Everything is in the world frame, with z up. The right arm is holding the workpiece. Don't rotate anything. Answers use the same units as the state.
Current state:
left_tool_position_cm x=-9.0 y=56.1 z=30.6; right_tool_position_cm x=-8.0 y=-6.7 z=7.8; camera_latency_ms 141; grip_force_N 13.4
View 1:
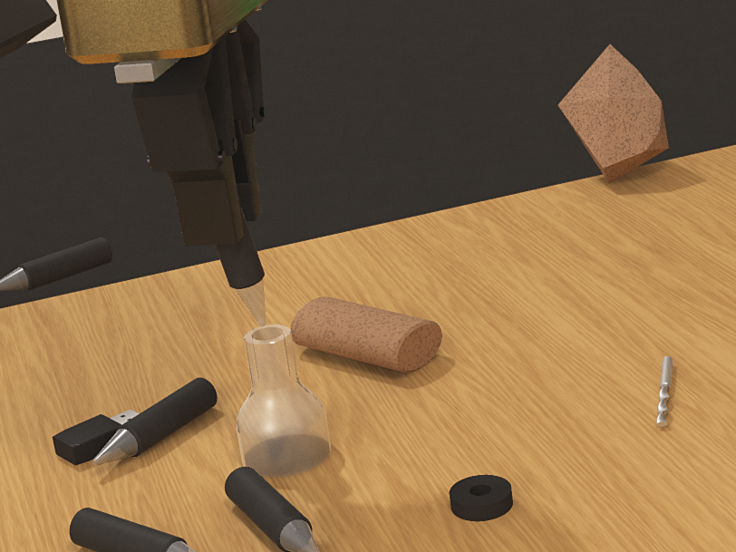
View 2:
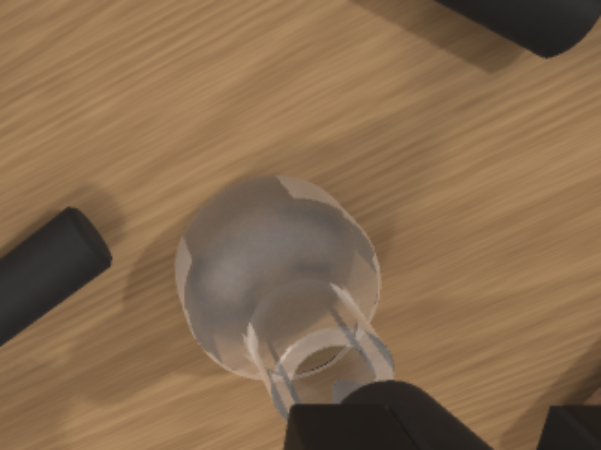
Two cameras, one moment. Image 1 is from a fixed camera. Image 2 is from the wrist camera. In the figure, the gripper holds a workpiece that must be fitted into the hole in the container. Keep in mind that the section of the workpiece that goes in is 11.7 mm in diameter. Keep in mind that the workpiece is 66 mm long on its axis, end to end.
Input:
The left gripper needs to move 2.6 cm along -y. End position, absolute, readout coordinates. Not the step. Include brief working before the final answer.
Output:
Now at x=-9.0 y=56.1 z=30.6
Move by x=0.0 y=-2.6 z=0.0
x: -9.0 + 0.0 = -9.0
y: 56.1 - 2.6 = 53.5
z: 30.6 + 0.0 = 30.6
=> x=-9.0 y=53.5 z=30.6
